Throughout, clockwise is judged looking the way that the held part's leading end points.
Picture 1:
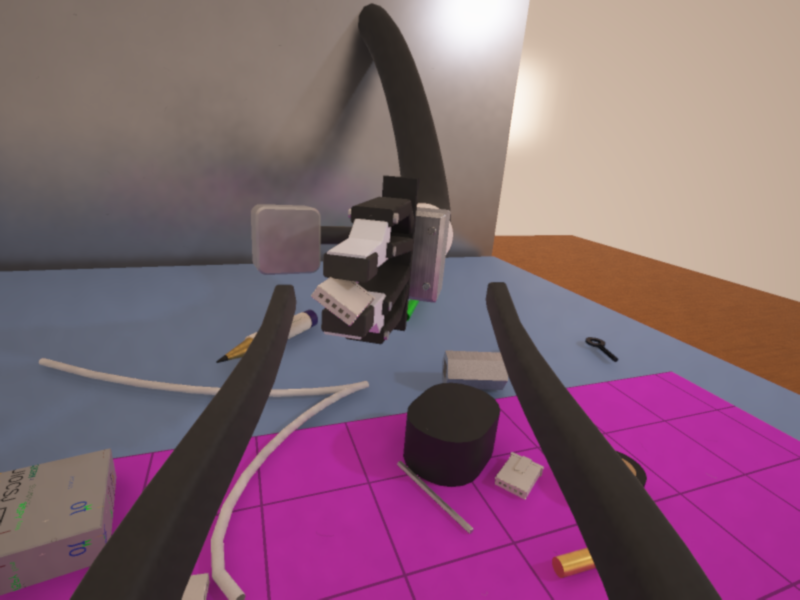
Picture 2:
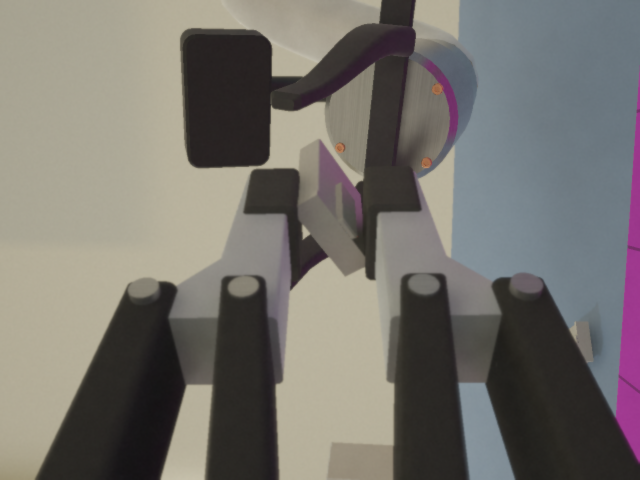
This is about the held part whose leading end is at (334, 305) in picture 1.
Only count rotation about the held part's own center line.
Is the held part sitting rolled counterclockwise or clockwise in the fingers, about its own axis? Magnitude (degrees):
Counterclockwise, 32°
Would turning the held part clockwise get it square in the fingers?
Yes
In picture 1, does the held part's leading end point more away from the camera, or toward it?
Toward
